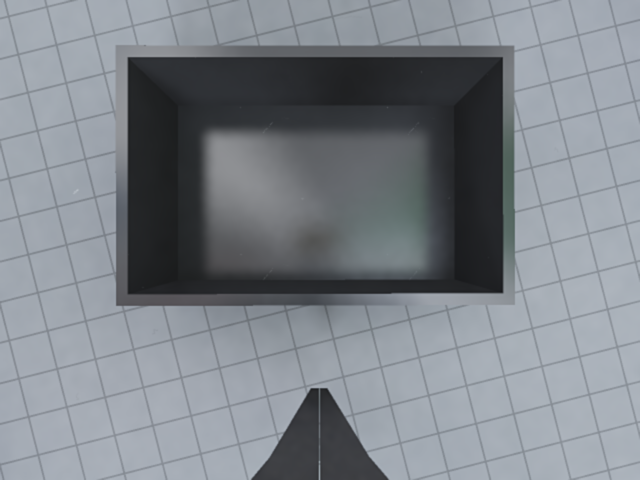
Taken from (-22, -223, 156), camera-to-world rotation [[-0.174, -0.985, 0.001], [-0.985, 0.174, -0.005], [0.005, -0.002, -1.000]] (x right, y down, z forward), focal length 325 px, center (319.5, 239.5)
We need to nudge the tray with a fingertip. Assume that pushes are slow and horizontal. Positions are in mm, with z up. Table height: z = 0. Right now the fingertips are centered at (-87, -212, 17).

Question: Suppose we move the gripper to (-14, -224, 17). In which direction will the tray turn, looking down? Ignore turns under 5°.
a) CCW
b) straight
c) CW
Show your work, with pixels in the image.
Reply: The push goes from (319, 396) to (316, 223).
In the image, it goes mostly up.
The center of mass is at (316, 188).
The push's line passes through the center of mass.
Pushing up, through the center of mass, slides it with almost no turn.
Answer: b
